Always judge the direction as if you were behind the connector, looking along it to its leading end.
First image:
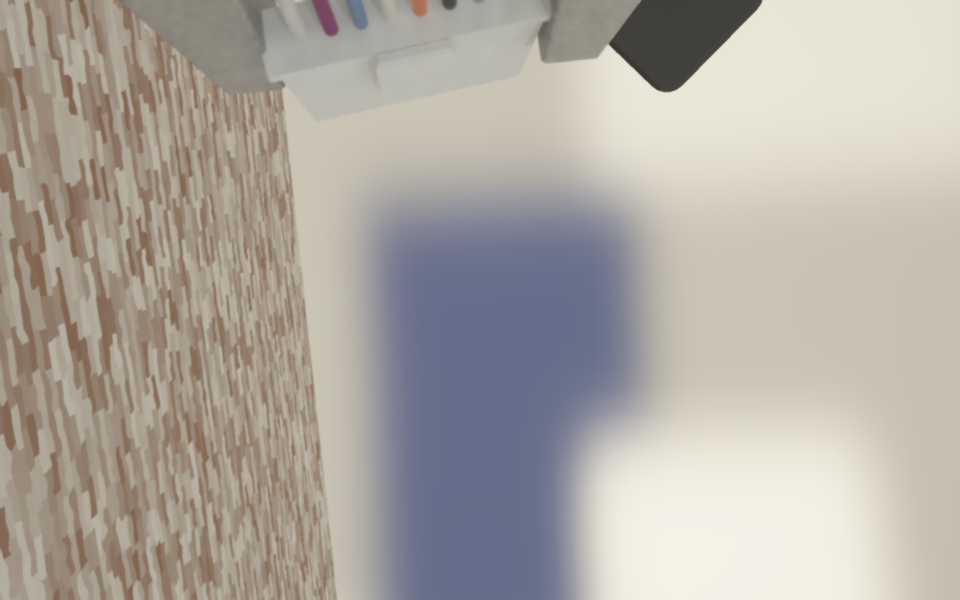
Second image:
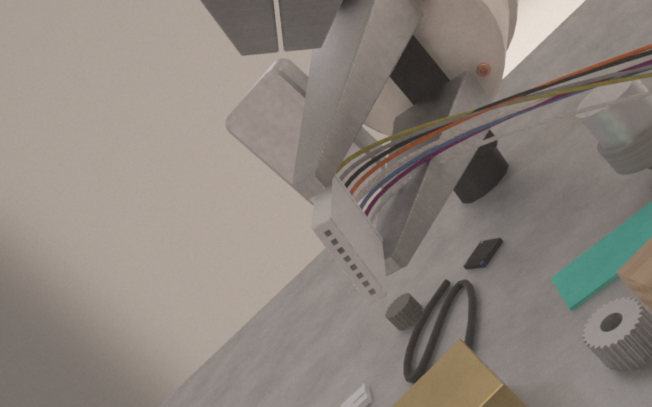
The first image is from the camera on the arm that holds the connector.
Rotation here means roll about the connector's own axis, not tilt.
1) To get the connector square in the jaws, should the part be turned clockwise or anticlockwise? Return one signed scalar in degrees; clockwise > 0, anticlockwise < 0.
7.0
